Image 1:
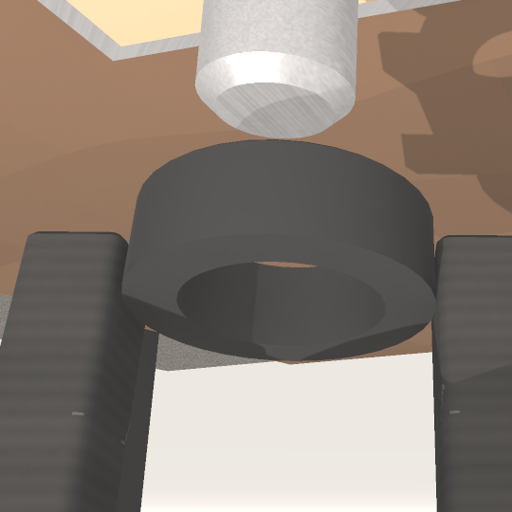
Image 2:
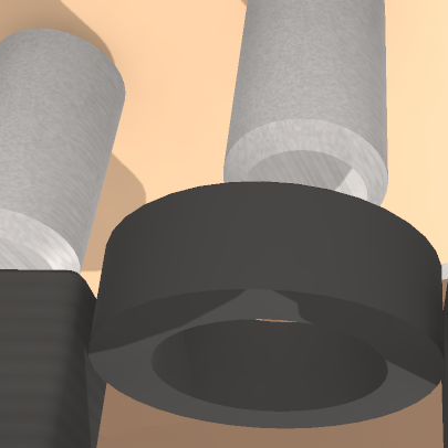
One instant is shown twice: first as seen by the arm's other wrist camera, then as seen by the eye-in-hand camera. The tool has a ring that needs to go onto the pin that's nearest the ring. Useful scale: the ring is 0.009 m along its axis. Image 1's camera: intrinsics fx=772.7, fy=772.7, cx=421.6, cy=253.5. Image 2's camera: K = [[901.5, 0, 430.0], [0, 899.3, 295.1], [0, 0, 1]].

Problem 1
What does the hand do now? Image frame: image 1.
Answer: Tilt the ring's rear end 10 degrees away from the camera, pivoting on its leading end. Shift the ring 2.0 mm left and 1.5 mm towards the camera. Then push it straight on.
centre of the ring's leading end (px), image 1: (289, 223)
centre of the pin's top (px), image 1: (275, 112)
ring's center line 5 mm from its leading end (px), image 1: (286, 269)
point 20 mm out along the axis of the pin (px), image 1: (262, 305)
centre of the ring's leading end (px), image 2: (278, 273)
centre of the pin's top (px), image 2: (305, 196)
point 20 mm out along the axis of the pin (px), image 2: (294, 369)
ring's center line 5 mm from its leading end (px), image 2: (274, 325)
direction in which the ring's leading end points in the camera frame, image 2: [-0.02, -0.88, 0.47]
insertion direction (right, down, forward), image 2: [-0.04, -0.79, 0.62]
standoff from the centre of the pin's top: 11.2 mm
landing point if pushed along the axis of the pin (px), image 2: (285, 182)
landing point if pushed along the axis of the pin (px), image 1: (294, 121)
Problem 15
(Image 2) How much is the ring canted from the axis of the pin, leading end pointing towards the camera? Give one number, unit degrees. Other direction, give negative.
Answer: +10
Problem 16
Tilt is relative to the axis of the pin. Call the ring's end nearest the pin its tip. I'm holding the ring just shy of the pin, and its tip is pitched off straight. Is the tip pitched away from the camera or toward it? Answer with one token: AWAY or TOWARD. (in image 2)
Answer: TOWARD
